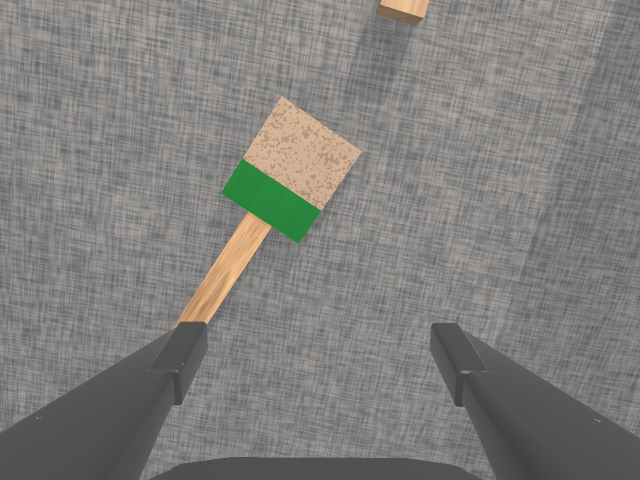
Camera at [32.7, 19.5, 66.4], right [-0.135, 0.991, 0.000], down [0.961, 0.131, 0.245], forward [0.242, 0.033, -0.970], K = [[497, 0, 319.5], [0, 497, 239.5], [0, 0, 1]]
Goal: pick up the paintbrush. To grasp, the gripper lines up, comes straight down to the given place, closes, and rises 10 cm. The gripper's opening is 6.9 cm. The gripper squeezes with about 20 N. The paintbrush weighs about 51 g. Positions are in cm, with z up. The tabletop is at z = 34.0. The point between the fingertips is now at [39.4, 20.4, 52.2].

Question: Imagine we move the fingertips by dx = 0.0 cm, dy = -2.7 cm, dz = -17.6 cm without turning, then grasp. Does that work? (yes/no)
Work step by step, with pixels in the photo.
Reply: Open fingertips: [225, 214] and [331, 215]
Their height above the table: 0.6 cm
Way in: clear.
The fingers overlap it by 0.7 cm from their tips.
Width at the pads: 5.1 cm
Once gripped, the pads press on it about 30° from head-on.
Weight: about 51 g
Center of mass: [264, 211], 0.7 cm horizontally from the middle of where it's gripped
The pads can hold that.
Answer: yes

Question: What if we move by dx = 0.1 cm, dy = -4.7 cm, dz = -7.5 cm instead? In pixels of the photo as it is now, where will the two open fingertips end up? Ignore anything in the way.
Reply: [140, 252] and [292, 253]

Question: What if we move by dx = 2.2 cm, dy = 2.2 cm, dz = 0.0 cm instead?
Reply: [270, 406] and [484, 407]

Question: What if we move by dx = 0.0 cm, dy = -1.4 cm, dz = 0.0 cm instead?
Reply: [163, 330] and [386, 332]

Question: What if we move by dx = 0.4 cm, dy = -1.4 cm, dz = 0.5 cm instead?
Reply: [155, 349] and [384, 351]
